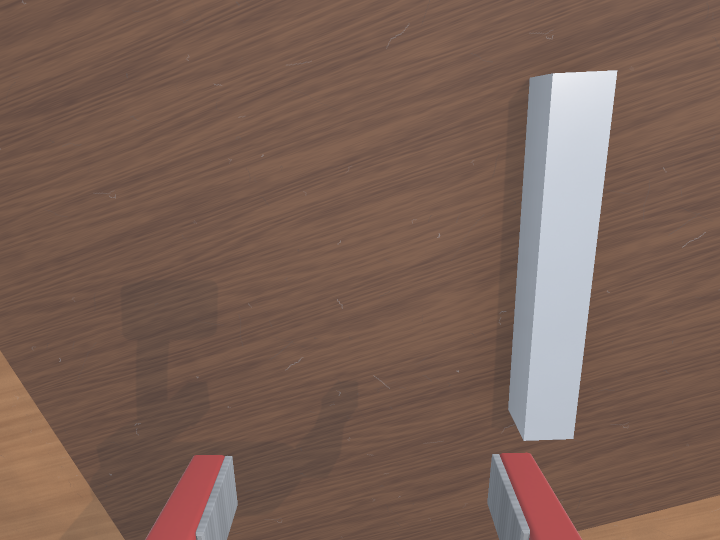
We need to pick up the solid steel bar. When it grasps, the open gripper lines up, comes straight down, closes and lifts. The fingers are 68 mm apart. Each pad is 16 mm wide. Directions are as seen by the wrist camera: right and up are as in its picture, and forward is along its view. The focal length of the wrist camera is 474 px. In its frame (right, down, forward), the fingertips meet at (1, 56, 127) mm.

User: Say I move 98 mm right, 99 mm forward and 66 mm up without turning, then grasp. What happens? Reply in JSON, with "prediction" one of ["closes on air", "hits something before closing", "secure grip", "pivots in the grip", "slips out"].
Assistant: {"prediction": "secure grip"}

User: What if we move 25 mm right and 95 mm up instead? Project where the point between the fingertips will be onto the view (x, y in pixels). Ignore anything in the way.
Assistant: (454, 126)

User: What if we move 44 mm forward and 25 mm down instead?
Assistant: (361, 494)

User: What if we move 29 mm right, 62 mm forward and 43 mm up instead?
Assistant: (433, 303)
